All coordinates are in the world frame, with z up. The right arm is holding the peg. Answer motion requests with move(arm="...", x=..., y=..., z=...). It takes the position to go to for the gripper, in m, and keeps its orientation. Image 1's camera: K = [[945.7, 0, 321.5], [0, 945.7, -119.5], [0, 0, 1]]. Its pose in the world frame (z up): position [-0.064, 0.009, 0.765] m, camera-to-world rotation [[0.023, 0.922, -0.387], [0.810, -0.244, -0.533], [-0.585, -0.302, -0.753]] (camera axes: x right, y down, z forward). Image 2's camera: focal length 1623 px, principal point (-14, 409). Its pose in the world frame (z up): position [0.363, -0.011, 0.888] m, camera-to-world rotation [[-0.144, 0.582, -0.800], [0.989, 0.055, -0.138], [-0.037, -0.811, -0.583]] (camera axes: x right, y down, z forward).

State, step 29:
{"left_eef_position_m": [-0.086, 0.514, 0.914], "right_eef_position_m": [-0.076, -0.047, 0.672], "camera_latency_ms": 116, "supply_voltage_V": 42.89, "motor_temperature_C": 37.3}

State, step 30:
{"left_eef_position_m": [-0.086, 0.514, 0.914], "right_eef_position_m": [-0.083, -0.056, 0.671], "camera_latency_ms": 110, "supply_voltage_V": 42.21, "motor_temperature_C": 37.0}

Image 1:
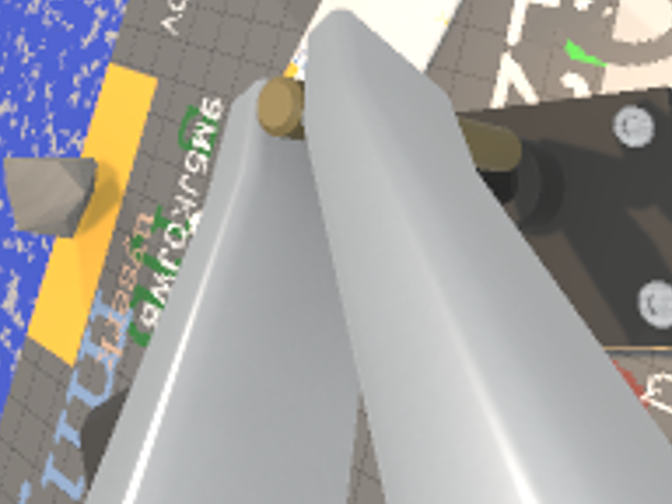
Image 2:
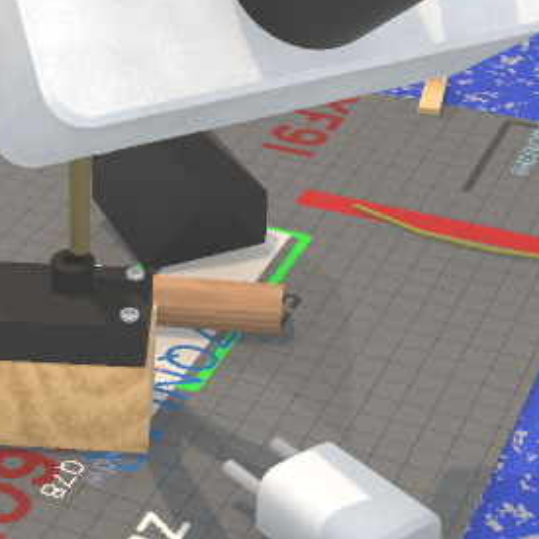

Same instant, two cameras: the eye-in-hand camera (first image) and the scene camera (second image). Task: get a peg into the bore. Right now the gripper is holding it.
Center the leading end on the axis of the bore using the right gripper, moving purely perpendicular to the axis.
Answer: move(arm="right", x=-0.079, y=-0.058, z=0.671)
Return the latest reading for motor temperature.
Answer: 37.0 C
